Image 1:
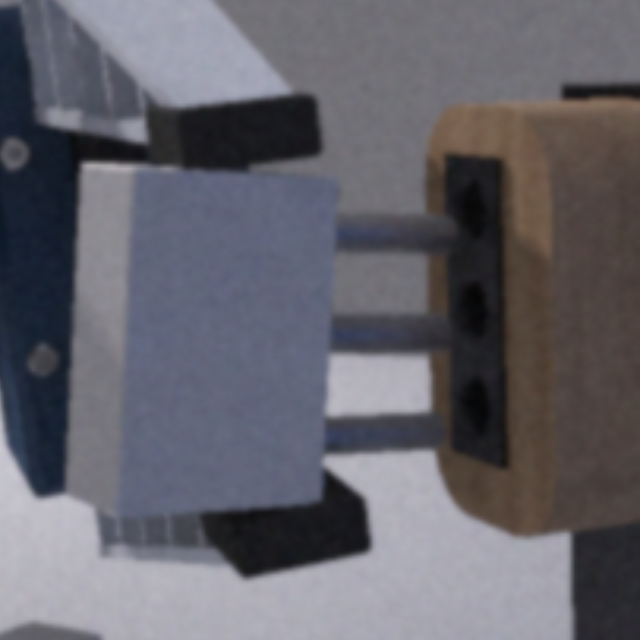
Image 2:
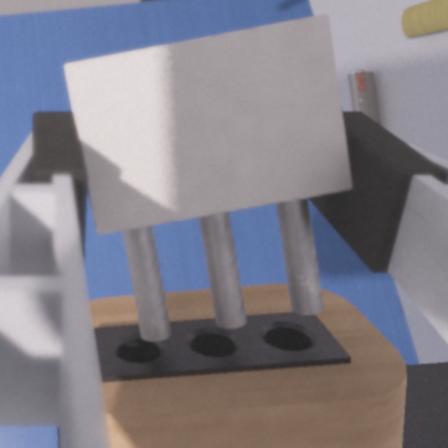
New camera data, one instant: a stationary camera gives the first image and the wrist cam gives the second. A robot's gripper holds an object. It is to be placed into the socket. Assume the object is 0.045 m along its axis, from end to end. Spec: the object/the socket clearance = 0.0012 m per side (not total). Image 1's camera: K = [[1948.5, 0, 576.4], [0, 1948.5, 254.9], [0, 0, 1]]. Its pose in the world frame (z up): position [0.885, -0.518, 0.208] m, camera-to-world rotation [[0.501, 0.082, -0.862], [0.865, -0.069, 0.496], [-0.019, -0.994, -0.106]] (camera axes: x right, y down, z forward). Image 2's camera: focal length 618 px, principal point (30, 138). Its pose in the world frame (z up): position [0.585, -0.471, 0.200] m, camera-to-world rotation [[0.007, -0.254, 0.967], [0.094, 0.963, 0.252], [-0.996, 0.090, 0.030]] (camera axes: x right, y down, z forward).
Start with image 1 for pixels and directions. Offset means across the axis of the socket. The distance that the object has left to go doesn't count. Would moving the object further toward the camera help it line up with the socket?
Yes

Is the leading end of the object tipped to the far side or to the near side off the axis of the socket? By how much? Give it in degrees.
Far side, 9.2°

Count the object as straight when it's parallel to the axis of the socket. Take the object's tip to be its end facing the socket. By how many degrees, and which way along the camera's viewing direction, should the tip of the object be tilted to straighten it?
9.2° toward the camera

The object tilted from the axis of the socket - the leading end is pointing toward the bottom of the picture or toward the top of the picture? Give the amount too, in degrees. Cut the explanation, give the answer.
Down, 4.2°

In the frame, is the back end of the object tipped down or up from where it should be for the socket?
up

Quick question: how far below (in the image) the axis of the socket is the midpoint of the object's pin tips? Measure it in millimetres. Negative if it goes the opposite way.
3

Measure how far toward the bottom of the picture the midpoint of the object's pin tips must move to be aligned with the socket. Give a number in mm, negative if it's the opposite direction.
-3

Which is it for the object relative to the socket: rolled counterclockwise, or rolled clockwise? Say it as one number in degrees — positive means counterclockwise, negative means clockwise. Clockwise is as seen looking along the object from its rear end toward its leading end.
0.0

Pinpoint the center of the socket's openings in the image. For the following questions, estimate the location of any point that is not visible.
(472, 309)

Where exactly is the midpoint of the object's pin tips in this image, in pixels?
(440, 333)

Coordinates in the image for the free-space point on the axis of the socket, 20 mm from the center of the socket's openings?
(320, 323)

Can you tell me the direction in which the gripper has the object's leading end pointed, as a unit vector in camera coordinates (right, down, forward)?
[0.78, 0.02, 0.62]

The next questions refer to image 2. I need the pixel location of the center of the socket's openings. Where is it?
(212, 341)

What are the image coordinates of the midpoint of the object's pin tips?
(231, 321)

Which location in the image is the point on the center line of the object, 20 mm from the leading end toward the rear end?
(211, 199)

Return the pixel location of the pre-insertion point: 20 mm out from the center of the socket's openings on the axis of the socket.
(210, 226)

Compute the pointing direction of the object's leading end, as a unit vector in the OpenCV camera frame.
[0.19, 0.98, 0.10]

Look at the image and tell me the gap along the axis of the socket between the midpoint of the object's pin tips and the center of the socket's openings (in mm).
4 mm

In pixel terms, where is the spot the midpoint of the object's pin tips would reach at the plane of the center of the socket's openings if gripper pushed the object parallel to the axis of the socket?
(231, 343)

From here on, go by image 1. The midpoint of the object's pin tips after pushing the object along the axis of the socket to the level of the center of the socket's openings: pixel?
(469, 330)

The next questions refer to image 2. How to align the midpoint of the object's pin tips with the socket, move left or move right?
Left

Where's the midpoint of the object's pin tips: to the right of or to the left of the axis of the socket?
Right
